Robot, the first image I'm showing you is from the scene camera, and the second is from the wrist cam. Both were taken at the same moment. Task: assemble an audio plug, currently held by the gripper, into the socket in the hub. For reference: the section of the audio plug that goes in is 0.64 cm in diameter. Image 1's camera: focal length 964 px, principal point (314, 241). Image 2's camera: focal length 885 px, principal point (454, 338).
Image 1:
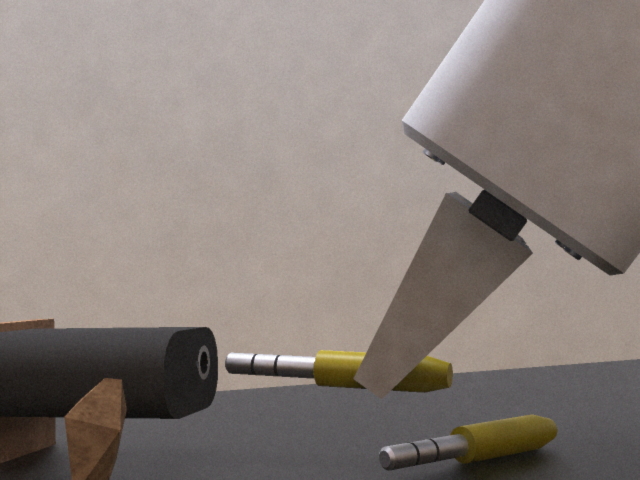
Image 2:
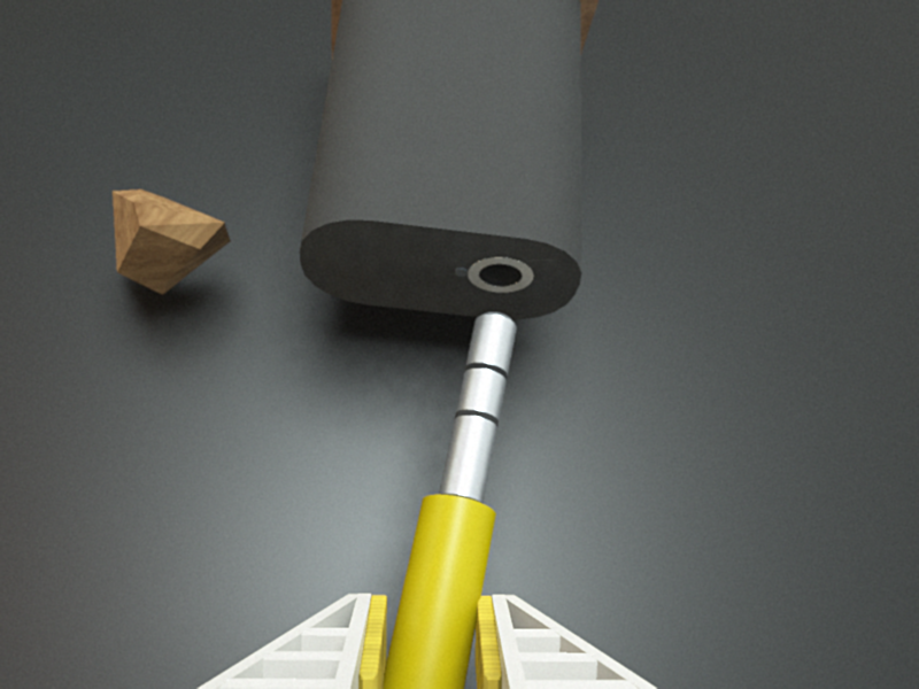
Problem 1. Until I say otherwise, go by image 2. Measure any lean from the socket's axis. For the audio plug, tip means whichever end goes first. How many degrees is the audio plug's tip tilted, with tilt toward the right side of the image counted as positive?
8°
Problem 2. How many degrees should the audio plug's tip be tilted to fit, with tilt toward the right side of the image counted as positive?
-8°
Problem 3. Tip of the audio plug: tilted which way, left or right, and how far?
8° to the right
